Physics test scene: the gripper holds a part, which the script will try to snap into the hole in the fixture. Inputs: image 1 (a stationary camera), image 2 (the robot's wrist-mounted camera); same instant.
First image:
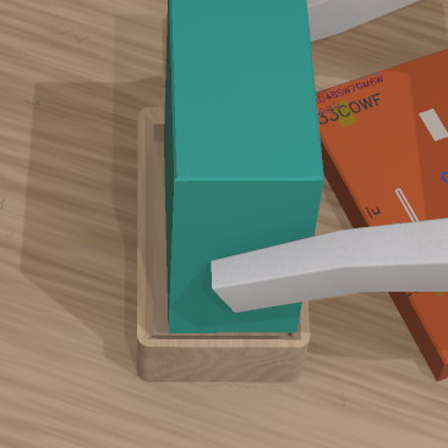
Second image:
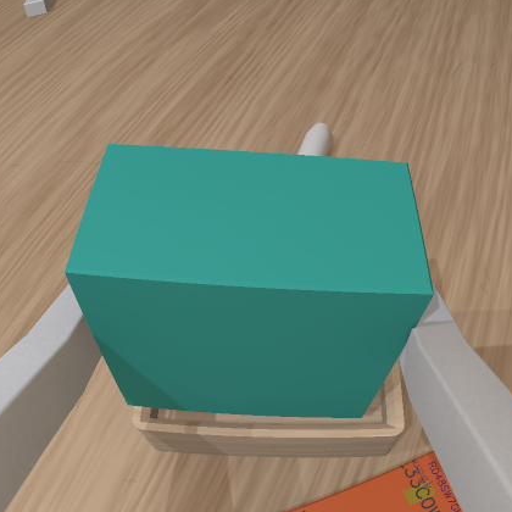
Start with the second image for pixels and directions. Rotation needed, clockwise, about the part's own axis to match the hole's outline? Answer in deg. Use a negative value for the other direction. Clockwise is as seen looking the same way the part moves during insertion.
+1
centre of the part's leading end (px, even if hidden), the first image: (227, 233)
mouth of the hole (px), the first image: (220, 221)
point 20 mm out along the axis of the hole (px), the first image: (225, 179)
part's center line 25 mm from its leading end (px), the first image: (233, 171)
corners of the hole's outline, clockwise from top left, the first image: (153, 119), (282, 120), (293, 332), (153, 331)
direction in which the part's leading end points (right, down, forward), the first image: [0.00, 0.54, 0.84]
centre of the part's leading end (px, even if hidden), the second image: (247, 361)
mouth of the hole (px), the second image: (268, 363)
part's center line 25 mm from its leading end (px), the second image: (248, 314)
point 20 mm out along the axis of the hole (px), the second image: (265, 328)
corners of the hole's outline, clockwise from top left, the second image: (165, 307), (379, 310), (388, 421), (147, 415)
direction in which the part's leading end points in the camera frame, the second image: [-0.09, 0.68, 0.73]
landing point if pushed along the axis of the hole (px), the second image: (248, 367)
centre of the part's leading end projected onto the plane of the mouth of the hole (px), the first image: (226, 240)
